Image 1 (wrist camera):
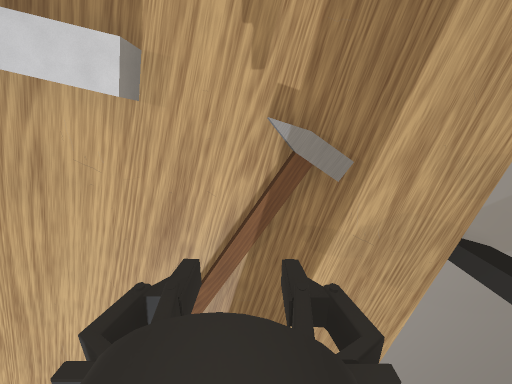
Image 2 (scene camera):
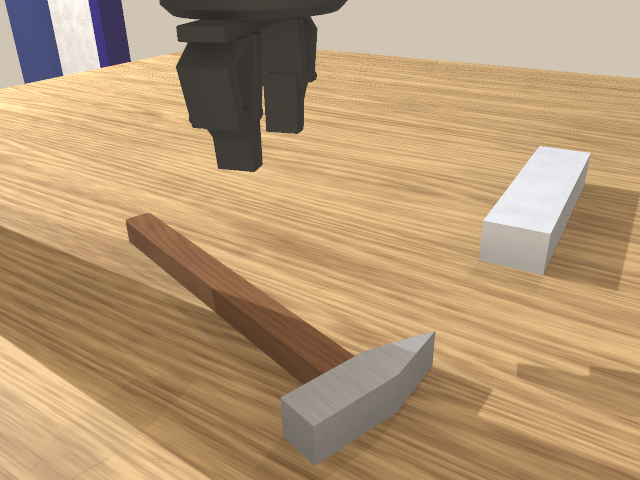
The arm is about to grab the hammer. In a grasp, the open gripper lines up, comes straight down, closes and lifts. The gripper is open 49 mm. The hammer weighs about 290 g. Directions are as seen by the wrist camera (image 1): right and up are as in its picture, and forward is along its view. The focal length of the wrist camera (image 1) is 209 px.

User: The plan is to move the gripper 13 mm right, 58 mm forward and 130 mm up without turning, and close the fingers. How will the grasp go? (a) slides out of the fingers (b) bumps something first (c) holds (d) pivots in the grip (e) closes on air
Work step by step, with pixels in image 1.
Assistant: Open fingertips: (233, 99) and (288, 99)
Their height above the table: 7 mm
Way in: clear.
Between the pads: nothing. They close 6 mm to the side of it.
Answer: e

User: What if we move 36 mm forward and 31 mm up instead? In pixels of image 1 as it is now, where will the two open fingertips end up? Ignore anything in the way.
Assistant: (212, 213) and (275, 213)

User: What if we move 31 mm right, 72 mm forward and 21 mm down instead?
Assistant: (253, 264) and (304, 264)

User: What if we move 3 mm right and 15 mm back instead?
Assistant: (198, 282) and (290, 282)

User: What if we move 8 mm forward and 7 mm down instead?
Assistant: (204, 276) and (279, 277)
